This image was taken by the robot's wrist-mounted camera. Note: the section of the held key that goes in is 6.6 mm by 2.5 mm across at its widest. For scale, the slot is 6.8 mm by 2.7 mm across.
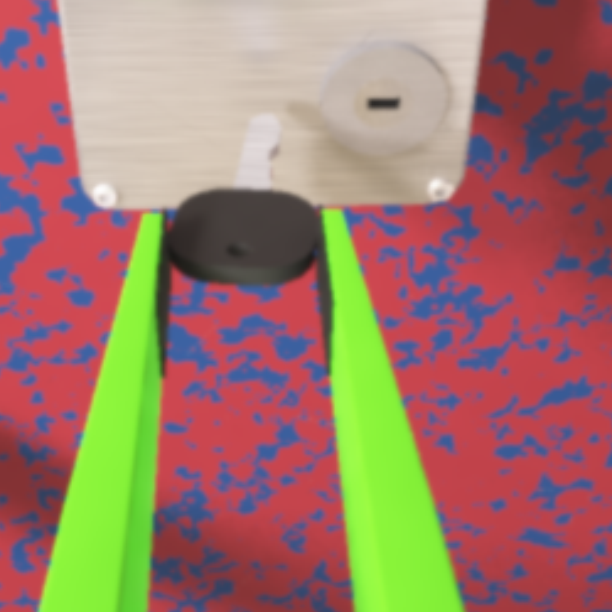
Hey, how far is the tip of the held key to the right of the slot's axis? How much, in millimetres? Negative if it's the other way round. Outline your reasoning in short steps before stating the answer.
Tip at (267, 119), slot at (383, 103)
Gap along the axis ≈ 8.9 mm
Pushed straight in, it lands at (266, 96)
Its miss has a component of 114.9 px to the left
Scale that way ≈ 4.79 px/mm
Offset = 114.9 / 4.79 = 24.0 mm
So: -24.0
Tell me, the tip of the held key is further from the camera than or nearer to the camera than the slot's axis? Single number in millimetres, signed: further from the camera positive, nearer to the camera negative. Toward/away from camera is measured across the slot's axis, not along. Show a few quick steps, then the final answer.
Tip at (267, 119), slot at (383, 103)
Gap along the axis ≈ 8.9 mm
Pushed straight in, it lands at (266, 96)
Its miss has a component of 24.8 px nearer to the camera
Scale that way ≈ 4.06 px/mm
Offset = 24.8 / 4.06 = 6.1 mm
So: -6.1
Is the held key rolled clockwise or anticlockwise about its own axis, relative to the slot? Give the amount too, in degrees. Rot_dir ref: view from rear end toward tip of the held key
0°
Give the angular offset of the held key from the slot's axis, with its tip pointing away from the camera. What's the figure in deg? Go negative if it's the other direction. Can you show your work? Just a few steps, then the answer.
Tip at (267, 119)
50 mm back along its center line: (239, 258)
If it were straight, that would be at (277, 284)
The difference has a component of 28.1 px nearer to the camera
At about 4.78 px/mm, that's 28.1 / 4.78 = 5.9 mm
Its rear end leans asin(5.9 / 50) = 7° that way, so its tip points further from the camera
So: 7
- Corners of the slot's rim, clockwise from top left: (367, 98), (400, 97), (399, 108), (367, 109)
